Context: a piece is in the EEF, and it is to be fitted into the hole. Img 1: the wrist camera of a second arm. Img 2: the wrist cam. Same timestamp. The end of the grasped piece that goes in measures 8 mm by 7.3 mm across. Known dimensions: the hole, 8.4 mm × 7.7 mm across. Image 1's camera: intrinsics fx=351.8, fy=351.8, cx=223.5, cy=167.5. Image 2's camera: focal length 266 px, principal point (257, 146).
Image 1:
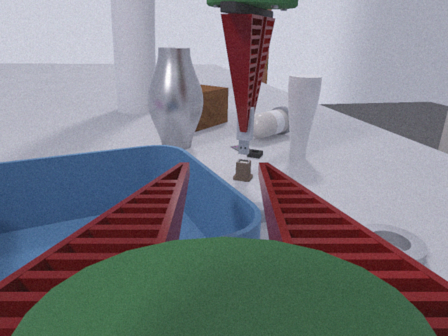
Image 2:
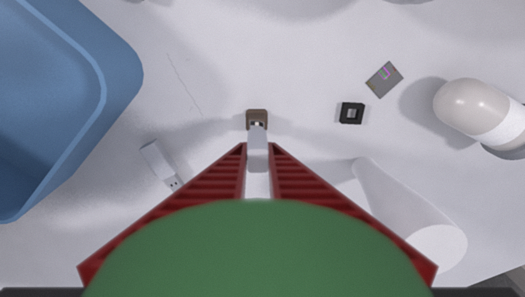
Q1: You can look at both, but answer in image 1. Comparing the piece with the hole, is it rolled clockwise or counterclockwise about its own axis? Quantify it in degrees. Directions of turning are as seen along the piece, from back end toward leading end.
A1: 0°
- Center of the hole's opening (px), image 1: (243, 161)
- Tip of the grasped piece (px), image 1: (244, 153)
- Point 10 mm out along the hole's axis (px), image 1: (244, 149)
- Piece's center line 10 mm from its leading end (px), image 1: (244, 141)
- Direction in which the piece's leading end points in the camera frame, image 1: [-0.02, 0.94, 0.35]
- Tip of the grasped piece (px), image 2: (256, 131)
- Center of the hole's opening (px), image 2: (256, 127)
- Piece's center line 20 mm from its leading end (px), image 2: (257, 145)
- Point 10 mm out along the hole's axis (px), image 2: (257, 133)
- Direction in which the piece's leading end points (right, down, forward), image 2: [-0.01, -0.40, 0.92]
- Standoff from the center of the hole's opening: 7 mm
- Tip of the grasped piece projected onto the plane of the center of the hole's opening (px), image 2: (256, 127)
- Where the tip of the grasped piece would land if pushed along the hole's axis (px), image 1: (243, 161)
